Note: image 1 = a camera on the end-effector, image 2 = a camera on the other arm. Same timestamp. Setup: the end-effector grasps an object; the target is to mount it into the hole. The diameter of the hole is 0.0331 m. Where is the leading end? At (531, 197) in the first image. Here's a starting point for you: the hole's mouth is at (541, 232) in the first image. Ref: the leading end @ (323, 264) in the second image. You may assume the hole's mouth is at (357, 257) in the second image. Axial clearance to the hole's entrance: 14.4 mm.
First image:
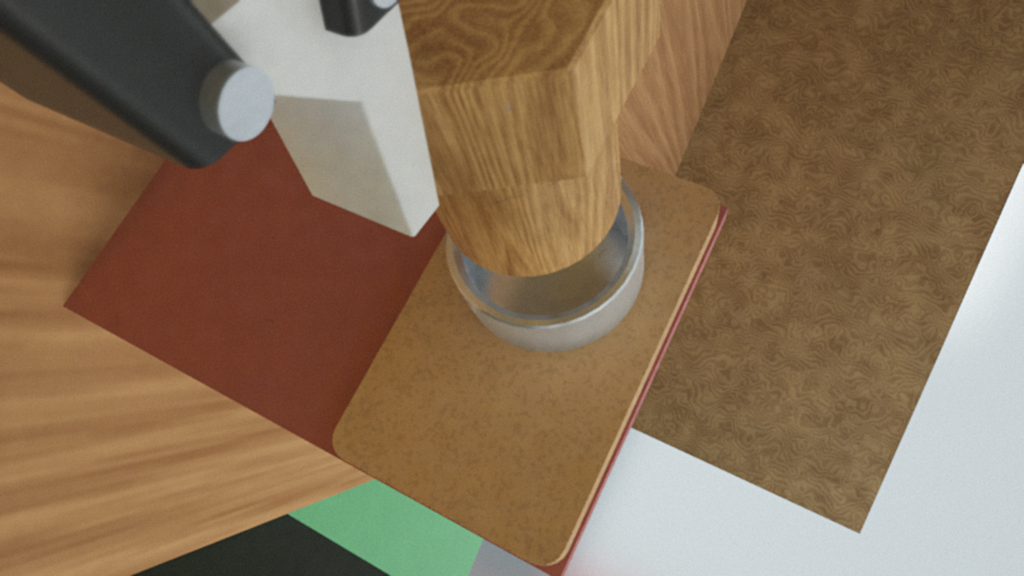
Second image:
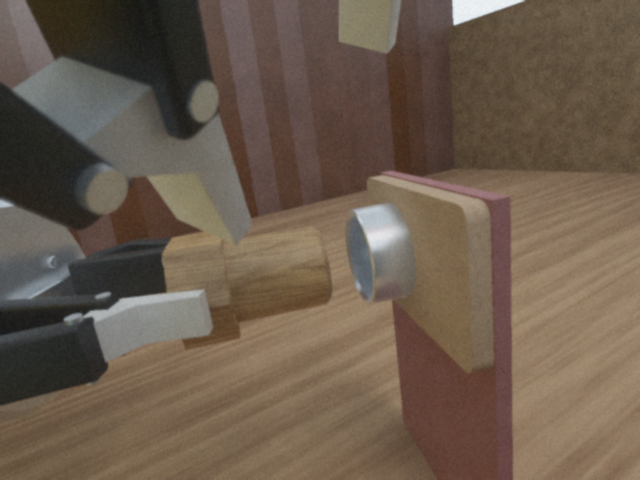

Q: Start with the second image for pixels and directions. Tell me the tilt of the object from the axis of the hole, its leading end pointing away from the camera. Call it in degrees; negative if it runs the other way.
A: 0
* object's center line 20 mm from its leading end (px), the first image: (512, 134)
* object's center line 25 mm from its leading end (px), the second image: (260, 276)
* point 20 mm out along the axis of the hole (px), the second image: (309, 266)
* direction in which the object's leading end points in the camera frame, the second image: [0.97, -0.18, 0.16]
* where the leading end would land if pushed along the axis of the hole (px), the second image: (357, 257)
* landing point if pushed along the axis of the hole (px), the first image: (541, 232)
